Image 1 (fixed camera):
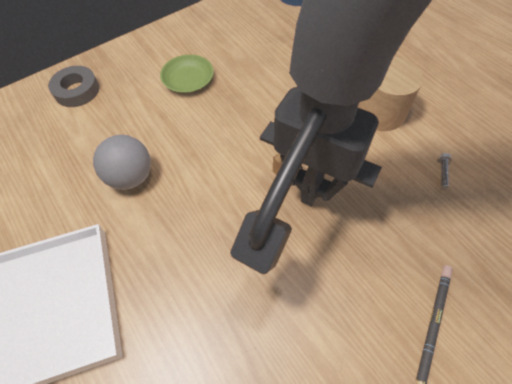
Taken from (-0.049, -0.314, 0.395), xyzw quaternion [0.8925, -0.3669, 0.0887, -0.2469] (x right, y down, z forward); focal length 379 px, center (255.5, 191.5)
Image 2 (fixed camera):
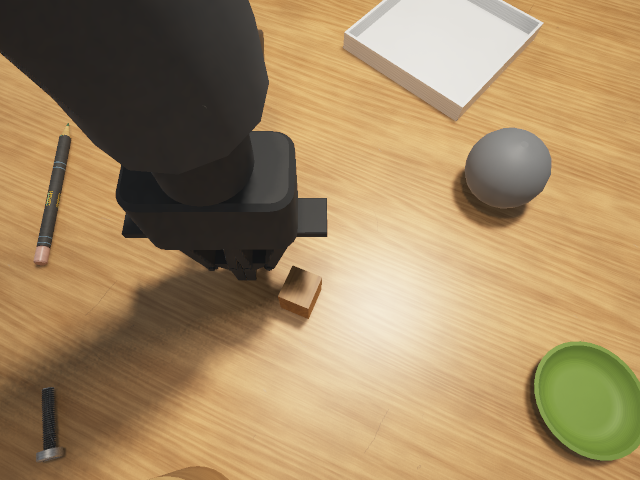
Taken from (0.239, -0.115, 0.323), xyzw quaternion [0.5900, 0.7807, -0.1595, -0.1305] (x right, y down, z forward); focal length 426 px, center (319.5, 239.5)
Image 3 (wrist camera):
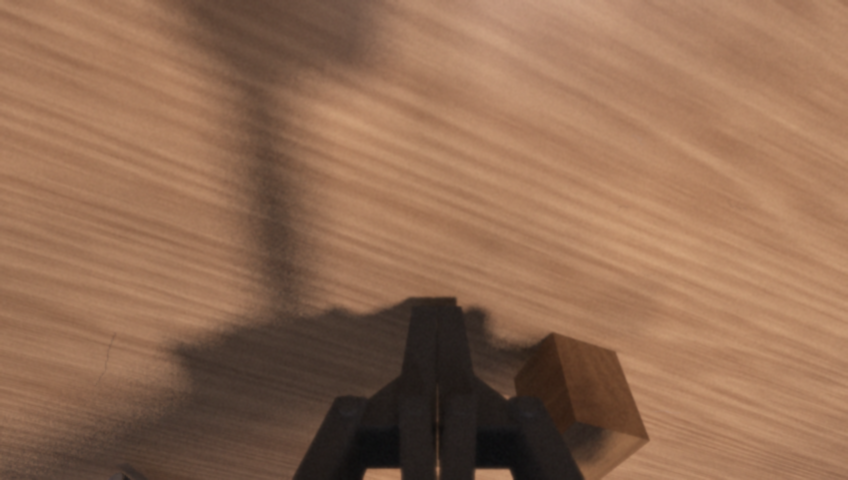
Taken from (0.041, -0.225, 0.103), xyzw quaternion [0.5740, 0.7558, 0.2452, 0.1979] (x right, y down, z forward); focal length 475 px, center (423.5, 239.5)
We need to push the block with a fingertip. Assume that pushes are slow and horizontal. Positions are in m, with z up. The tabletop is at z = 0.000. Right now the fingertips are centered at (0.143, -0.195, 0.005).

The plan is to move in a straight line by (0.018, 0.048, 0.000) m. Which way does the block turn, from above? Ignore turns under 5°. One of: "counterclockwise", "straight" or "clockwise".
counterclockwise

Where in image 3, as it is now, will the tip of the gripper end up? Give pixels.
(559, 392)

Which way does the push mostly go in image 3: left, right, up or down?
right

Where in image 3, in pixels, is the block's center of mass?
(573, 405)

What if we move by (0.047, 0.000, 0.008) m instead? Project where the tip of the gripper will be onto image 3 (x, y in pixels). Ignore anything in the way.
(399, 436)
